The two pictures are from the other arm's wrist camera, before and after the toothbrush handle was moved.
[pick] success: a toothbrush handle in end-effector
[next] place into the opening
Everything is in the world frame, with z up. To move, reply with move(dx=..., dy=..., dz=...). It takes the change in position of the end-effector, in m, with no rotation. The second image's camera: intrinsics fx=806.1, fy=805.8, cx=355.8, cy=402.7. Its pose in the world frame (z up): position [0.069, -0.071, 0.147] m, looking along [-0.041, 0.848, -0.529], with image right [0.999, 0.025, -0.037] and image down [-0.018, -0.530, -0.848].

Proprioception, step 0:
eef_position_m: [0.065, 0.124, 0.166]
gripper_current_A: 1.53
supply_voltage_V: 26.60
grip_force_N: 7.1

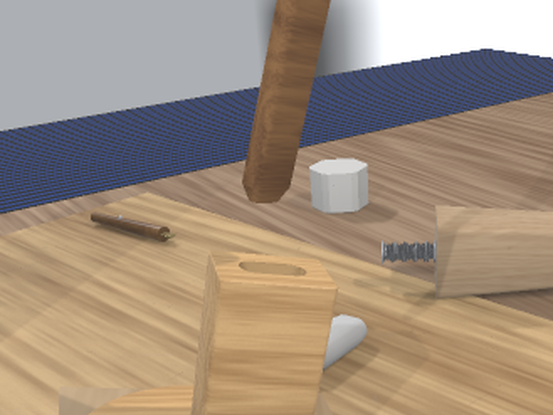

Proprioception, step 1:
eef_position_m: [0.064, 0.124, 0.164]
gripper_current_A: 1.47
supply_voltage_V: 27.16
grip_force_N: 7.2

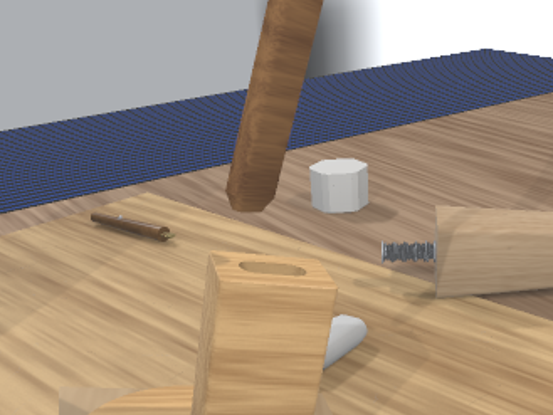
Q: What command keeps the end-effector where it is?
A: move(dx=0.000, dy=0.000, dz=0.000)
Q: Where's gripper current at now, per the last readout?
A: 1.47 A
